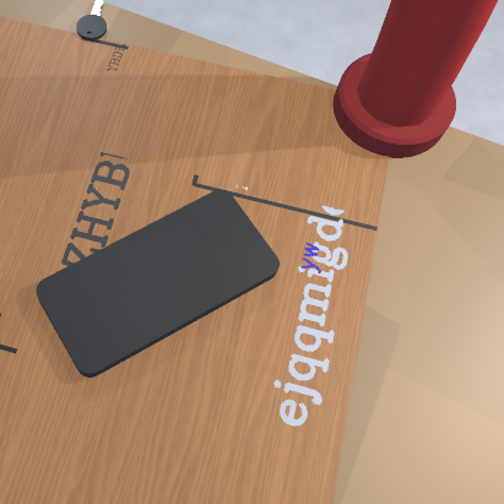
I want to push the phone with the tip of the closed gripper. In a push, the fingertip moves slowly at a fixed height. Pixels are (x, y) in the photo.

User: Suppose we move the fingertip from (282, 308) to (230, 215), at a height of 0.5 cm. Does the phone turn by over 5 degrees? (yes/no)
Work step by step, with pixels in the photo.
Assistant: In the photo, it goes mostly up.
The center of mass is at (158, 279).
The push's line passes right of the center of mass.
Pushing up, right of the center of mass, turns it counterclockwise.
Answer: yes
